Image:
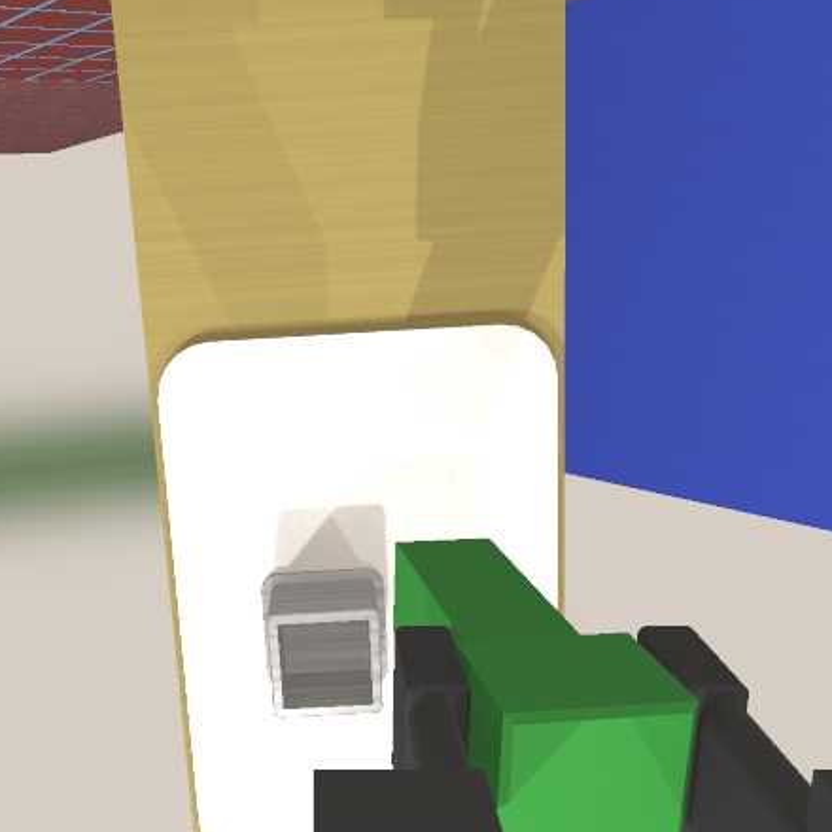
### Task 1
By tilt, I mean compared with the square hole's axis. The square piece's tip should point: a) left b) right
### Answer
b
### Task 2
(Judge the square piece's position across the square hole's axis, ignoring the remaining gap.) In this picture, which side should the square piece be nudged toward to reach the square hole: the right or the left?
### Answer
It should be nudged toward the left.
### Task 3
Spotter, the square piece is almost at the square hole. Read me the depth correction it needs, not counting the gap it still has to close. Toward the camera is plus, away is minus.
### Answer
-18 mm
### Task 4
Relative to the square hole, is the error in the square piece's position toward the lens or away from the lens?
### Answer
Toward the lens
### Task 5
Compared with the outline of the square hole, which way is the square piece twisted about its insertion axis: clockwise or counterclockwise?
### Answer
It's twisted clockwise.
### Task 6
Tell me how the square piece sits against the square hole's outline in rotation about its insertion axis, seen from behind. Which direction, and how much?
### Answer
Clockwise, 3 degrees
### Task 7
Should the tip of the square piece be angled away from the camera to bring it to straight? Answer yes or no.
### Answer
yes
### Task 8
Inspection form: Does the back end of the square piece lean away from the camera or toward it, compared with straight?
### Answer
The back end leans 5° away from the camera.
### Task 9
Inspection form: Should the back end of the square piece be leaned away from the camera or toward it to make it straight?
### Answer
The back end should be leaned 5° toward the camera.
